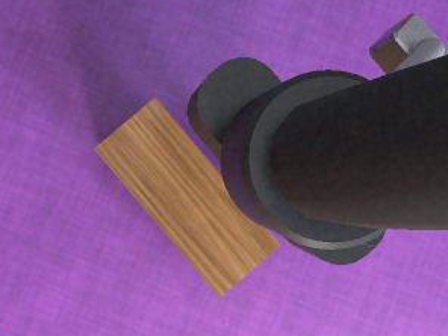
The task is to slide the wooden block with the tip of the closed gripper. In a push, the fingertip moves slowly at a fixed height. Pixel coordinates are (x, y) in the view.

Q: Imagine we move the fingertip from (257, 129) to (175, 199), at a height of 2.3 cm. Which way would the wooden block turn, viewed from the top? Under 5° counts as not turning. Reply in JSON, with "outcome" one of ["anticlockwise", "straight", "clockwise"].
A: {"outcome": "straight"}
